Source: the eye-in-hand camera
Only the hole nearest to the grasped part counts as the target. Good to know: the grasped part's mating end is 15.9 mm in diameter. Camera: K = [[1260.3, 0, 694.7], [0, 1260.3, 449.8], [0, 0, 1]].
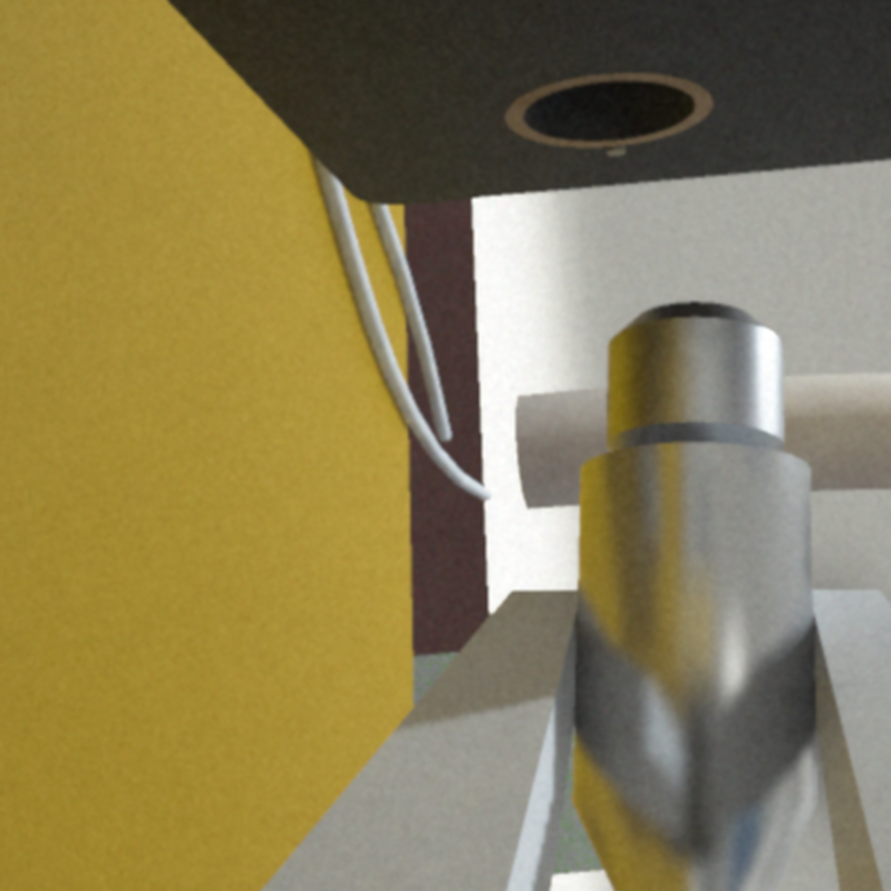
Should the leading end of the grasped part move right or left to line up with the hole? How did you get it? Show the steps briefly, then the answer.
Tip at (695, 324), hole at (609, 112)
Gap along the axis ≈ 21.7 mm
Pushed straight in, it lands at (672, 93)
Its miss has a component of 64.3 px right
Scale that way ≈ 10.63 px/mm
Offset = 64.3 / 10.63 = 6.0 mm
=> left

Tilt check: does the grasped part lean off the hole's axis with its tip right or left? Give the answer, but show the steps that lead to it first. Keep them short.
Tip at (695, 324)
30 mm back along its center line: (695, 655)
If it were straight, that would be at (727, 653)
The difference has a component of 33.2 px left
At about 11.44 px/mm, that's 33.2 / 11.44 = 2.9 mm
Its back end leans asin(2.9 / 30) = 6° that way, so its tip points right
=> right

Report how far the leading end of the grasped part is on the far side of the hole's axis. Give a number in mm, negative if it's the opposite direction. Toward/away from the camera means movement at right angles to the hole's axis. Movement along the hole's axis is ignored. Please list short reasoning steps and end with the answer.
Tip at (695, 324), hole at (609, 112)
Gap along the axis ≈ 21.7 mm
Pushed straight in, it lands at (672, 93)
Its miss has a component of 13.5 px closer to the camera
Scale that way ≈ 3.75 px/mm
Offset = 13.5 / 3.75 = 3.6 mm
=> -3.6

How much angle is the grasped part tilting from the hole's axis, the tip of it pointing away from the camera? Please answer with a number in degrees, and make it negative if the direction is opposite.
+11

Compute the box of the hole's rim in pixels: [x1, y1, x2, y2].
[523, 80, 694, 141]

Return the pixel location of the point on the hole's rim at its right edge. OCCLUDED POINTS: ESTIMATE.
(695, 104)

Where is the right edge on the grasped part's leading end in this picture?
(755, 324)

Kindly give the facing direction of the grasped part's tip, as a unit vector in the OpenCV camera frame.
[0.00, -0.97, 0.26]

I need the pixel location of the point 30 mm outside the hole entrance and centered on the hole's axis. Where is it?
(639, 424)
